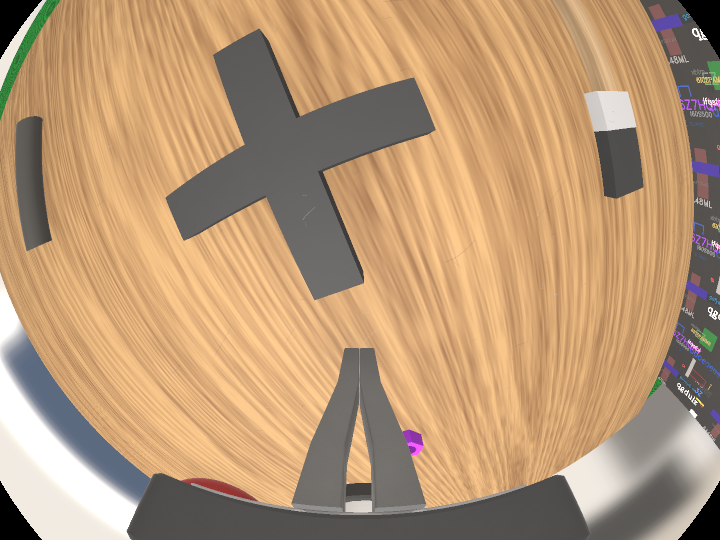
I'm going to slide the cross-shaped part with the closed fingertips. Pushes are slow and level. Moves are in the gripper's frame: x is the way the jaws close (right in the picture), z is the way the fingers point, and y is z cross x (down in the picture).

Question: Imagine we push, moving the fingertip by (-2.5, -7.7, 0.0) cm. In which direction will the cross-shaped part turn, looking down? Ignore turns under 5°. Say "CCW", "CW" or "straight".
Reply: straight

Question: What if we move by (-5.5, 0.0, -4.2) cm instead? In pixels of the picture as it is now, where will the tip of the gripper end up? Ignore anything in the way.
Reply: (246, 408)

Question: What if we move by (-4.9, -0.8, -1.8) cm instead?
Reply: (268, 365)

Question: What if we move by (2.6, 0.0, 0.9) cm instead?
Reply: (402, 350)

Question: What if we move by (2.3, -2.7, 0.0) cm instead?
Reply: (402, 321)
